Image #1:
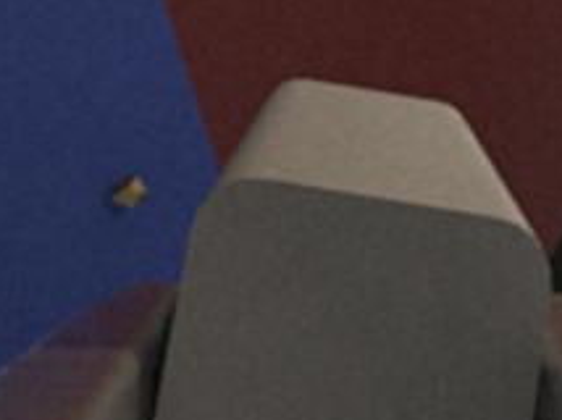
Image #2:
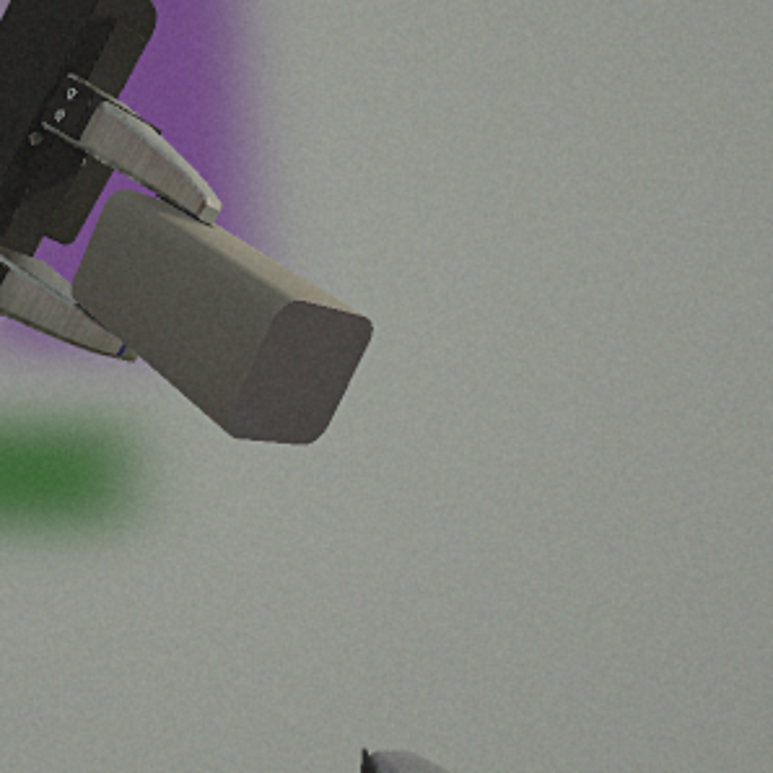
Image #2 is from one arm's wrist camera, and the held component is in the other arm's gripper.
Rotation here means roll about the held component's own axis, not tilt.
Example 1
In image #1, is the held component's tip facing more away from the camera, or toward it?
Away
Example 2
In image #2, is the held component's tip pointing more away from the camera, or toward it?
Toward
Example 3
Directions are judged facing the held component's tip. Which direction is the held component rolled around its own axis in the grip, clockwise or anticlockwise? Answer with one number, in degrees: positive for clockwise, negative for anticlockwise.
-7.5
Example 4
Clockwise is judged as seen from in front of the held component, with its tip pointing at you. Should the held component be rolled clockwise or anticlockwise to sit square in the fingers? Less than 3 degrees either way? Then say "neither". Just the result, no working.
Clockwise
